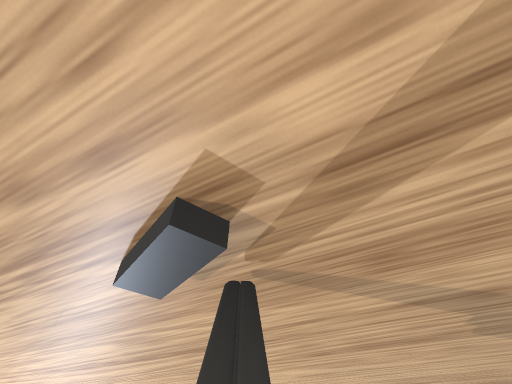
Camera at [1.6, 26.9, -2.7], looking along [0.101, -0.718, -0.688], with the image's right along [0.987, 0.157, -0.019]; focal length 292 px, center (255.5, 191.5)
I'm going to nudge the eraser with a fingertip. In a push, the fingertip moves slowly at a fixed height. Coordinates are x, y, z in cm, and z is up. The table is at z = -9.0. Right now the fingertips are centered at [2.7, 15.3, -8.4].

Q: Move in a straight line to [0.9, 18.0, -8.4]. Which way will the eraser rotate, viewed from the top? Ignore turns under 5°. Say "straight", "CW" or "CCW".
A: CCW
